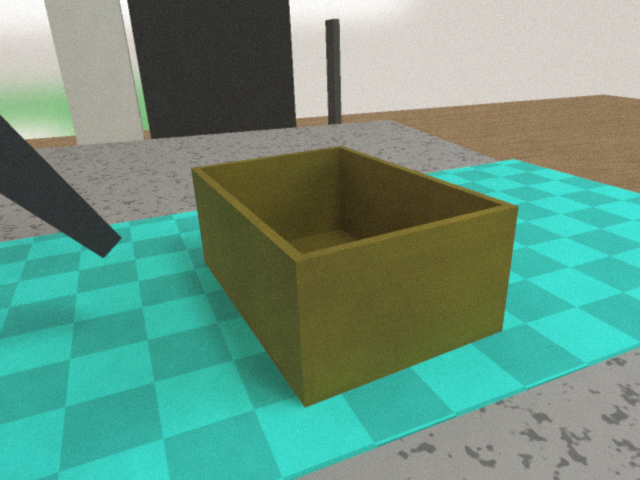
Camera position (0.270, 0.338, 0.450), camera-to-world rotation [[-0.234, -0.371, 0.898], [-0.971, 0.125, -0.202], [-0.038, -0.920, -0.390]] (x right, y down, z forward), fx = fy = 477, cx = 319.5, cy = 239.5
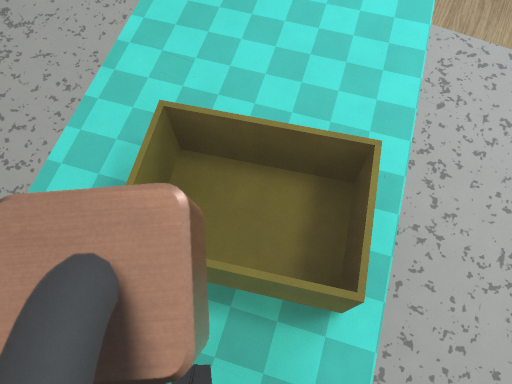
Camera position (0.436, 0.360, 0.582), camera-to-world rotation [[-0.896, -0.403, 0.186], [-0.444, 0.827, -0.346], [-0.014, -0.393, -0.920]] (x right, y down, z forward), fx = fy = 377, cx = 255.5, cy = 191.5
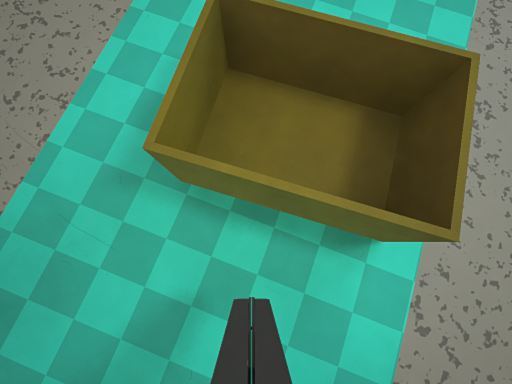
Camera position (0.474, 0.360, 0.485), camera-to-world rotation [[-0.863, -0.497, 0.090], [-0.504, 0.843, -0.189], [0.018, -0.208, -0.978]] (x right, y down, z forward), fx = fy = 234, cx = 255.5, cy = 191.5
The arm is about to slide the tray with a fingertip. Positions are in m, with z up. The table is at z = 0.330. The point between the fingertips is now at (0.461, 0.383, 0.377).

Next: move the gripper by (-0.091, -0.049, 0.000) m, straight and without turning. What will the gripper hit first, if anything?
Nothing

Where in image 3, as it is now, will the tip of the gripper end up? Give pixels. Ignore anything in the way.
(491, 313)

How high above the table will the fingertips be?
0.047 m

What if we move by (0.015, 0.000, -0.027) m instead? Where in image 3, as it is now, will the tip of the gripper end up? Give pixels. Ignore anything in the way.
(228, 277)

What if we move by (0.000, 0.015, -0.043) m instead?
(238, 310)

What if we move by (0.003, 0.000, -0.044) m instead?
(247, 284)

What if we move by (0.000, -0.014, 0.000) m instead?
(268, 275)
